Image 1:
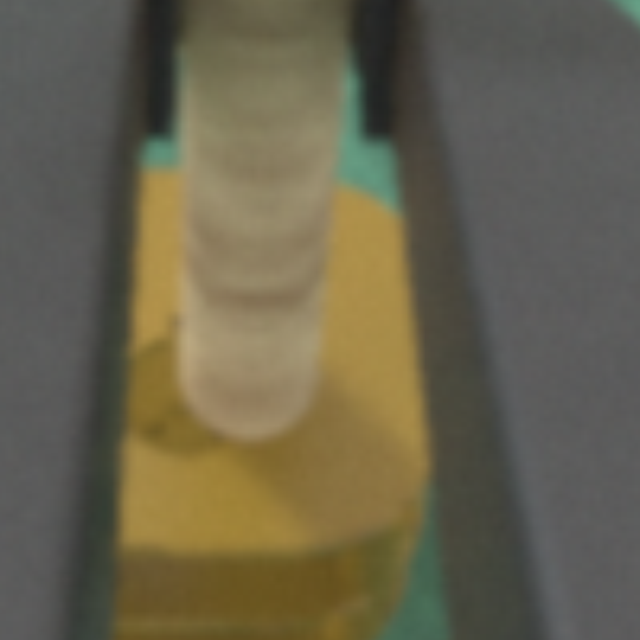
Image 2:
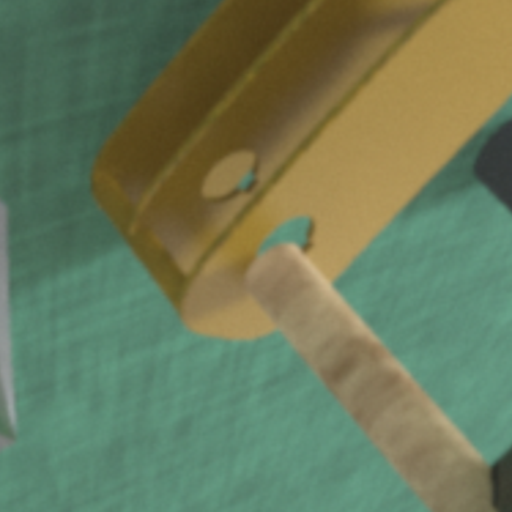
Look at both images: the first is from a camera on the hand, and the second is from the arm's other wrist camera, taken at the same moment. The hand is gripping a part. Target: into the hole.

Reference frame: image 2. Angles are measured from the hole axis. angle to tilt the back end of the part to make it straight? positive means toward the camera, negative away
-2°
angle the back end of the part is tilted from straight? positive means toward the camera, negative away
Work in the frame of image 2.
+2°
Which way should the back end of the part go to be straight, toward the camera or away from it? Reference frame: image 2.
Away from the camera, by 2°.
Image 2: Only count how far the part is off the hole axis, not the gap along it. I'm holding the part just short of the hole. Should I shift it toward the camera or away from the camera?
I should shift it toward the camera.
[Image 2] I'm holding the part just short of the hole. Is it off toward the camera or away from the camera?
It's off away from the camera.
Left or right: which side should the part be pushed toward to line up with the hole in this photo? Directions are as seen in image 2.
right
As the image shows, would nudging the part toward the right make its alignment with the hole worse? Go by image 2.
No
